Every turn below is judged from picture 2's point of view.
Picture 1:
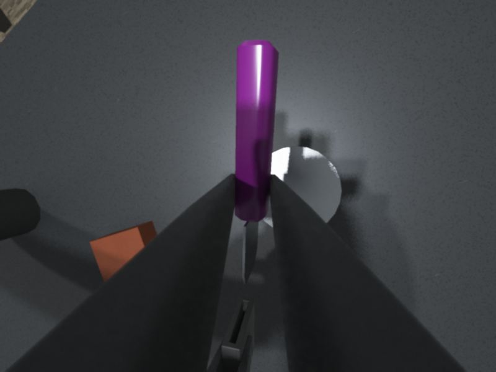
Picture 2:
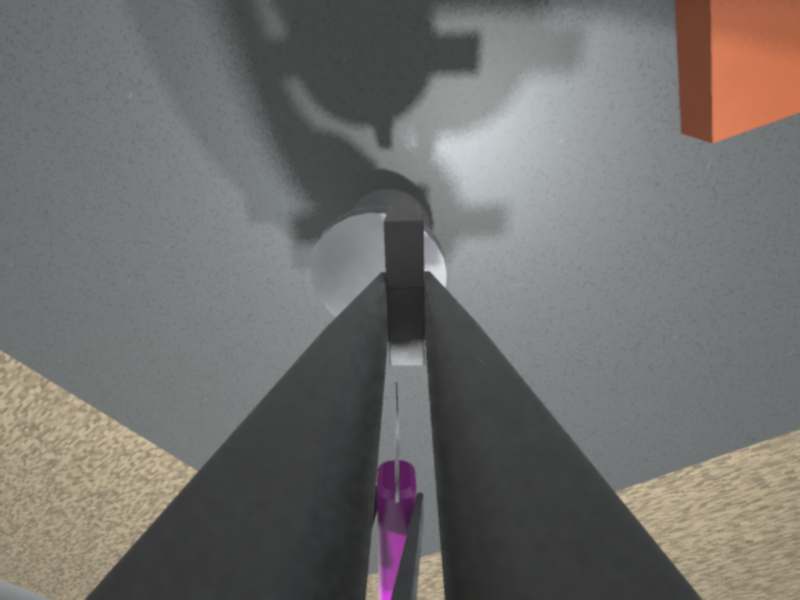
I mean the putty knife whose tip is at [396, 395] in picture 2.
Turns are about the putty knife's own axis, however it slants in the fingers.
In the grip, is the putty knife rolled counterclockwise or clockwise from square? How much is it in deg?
counterclockwise, 14 degrees
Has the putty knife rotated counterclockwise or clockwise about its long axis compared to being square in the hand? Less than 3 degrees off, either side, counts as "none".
counterclockwise
